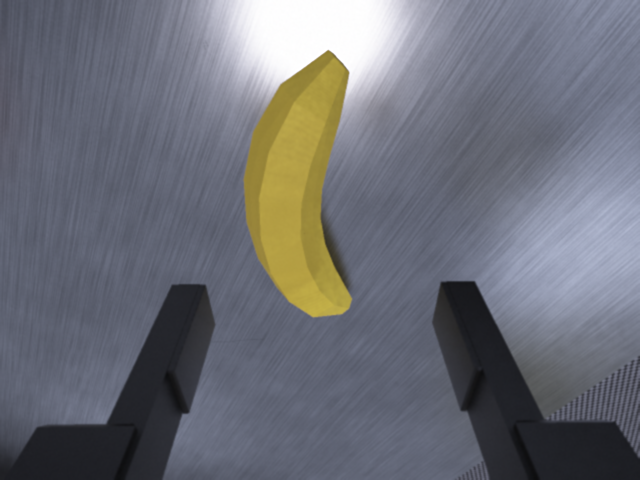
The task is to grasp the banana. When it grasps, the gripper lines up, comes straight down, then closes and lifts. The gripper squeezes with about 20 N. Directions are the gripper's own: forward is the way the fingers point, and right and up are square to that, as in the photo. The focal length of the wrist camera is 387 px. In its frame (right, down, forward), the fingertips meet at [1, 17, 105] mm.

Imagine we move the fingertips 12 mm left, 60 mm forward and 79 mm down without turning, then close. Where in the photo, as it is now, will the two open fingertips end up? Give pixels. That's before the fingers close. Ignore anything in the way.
[241, 333] and [360, 332]

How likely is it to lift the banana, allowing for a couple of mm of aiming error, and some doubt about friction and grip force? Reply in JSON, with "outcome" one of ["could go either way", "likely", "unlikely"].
{"outcome": "unlikely"}
